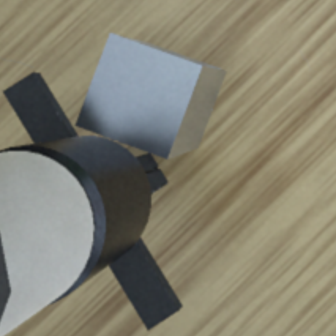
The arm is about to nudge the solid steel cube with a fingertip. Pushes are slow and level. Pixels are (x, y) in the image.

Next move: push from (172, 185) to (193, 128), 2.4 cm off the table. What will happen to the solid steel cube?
It slides, and turns counterclockwise by about 35° (seen from above).
